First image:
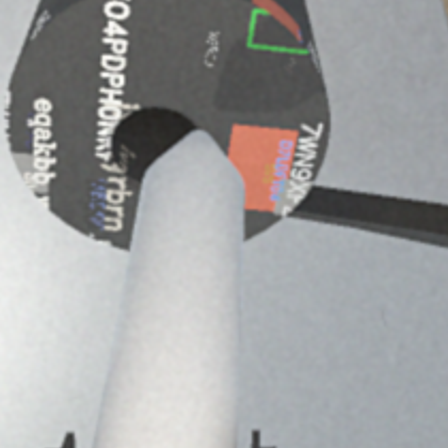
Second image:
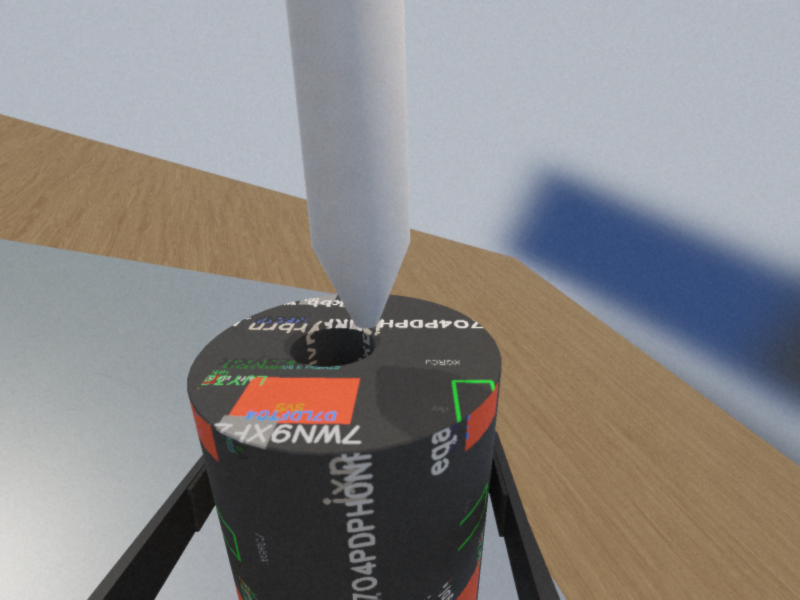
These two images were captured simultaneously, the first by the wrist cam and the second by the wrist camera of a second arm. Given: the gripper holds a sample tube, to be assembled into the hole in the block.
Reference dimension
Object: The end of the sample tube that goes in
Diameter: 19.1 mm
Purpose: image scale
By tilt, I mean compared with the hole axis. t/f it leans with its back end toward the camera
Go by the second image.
false

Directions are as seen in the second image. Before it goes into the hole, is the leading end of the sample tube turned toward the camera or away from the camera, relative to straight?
toward

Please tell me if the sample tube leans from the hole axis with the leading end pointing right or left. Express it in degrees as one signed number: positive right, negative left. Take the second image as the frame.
1.1

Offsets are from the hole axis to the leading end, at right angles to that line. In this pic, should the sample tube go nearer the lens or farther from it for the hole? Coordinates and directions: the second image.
Farther
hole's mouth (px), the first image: (156, 150)
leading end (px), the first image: (199, 140)
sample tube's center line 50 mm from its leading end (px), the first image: (179, 320)
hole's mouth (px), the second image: (332, 341)
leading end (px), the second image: (366, 324)
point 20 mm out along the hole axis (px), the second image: (326, 260)
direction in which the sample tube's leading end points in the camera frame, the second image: [0.03, 0.94, 0.34]
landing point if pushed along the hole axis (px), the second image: (368, 360)
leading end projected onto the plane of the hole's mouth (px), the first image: (199, 117)
